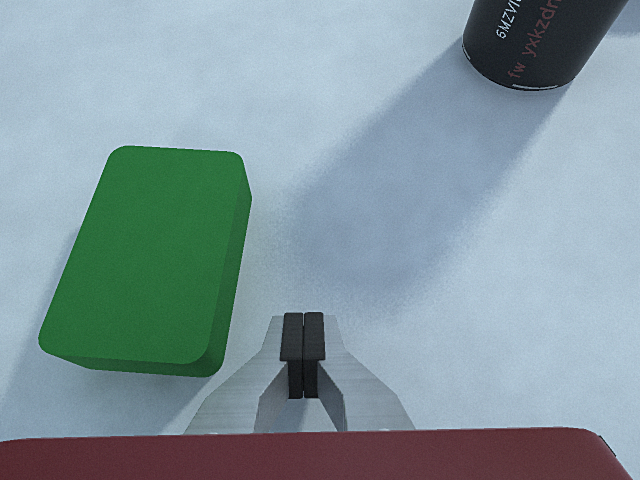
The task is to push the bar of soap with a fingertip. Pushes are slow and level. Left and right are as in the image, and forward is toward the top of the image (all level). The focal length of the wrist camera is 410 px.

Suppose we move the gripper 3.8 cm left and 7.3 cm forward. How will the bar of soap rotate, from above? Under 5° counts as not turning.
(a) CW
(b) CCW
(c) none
b
